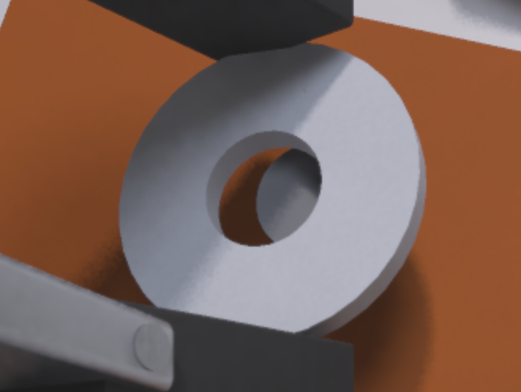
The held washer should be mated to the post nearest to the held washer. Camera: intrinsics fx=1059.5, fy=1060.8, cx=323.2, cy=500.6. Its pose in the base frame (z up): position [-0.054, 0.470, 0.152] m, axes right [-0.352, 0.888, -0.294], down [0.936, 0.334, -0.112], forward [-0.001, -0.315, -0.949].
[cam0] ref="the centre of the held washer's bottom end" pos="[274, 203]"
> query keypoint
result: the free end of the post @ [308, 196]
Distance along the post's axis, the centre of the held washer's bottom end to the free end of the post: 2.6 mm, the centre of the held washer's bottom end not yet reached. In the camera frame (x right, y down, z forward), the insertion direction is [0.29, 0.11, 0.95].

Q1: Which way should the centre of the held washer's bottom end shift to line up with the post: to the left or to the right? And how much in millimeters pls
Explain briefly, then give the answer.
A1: Leading end at [274, 203], post at [308, 196]
Gap along the axis ≈ 2.6 mm
Pushed straight on, it lands at [280, 210]
Its miss has a component of 28.3 px to the left
Scale that way ≈ 7.12 px/mm
Offset = 28.3 / 7.12 = 4.0 mm
So: 4.0 mm right
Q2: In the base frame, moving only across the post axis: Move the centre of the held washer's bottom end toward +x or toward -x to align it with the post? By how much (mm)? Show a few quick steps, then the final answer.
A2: Move to the right ≈ 4.0 mm, along [-0.37, 0.93, 0.00]
Move toward the bottom of the picture ≈ -1.4 mm, along [0.93, 0.37, 0.00]
x: 4.0 × -0.37 + -1.4 × 0.93 = -2.8 mm
So: 2.8 mm -x
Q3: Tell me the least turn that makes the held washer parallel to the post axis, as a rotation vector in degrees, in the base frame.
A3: [-2, 4, 0]
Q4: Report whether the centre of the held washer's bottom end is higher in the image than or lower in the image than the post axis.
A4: Lower
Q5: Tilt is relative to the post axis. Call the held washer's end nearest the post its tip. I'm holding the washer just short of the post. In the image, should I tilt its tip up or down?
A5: Up
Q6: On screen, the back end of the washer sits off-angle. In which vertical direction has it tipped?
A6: Up
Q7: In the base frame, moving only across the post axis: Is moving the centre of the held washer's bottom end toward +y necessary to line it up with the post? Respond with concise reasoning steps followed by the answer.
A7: Move to the right ≈ 4.0 mm, along [-0.37, 0.93, 0.00]
Move toward the bottom of the picture ≈ -1.4 mm, along [0.93, 0.37, 0.00]
y: 4.0 × 0.93 + -1.4 × 0.37 = 3.2 mm
So: Yes
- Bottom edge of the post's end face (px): [308, 250]
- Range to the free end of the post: 14.7 cm
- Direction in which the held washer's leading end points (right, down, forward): [0.29, 0.18, 0.94]
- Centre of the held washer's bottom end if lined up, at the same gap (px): [302, 189]
